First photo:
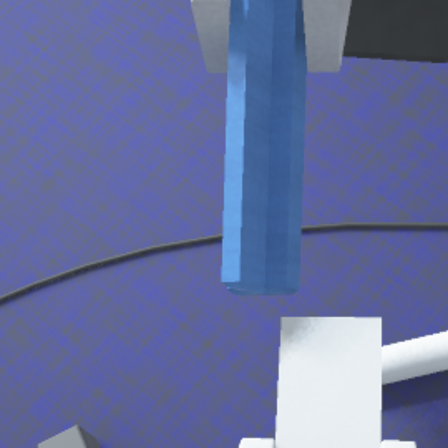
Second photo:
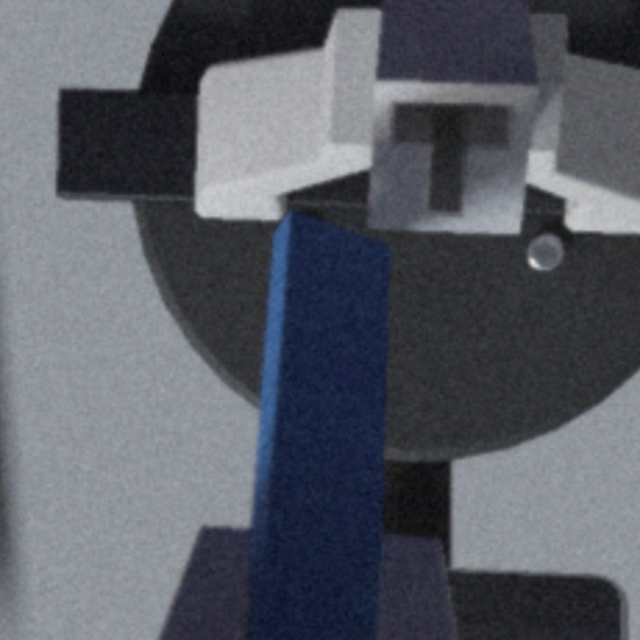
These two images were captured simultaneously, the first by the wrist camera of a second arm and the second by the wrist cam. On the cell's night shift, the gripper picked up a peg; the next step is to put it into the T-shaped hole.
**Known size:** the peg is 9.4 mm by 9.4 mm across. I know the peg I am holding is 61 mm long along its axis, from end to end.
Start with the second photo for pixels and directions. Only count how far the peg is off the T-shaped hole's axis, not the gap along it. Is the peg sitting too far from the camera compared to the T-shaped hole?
Yes
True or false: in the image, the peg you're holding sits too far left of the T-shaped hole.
True
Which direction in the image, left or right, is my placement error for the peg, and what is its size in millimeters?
Left, 10.7 mm
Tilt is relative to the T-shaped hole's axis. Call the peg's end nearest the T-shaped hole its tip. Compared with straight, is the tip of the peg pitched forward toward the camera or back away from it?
The tip is pitched forward toward the camera.
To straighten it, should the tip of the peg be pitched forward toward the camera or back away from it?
The tip should be pitched back away from the camera.
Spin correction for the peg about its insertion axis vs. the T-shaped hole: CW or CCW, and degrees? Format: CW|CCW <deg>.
CCW 25
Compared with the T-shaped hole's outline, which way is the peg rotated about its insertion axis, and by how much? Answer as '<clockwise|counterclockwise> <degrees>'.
clockwise 25
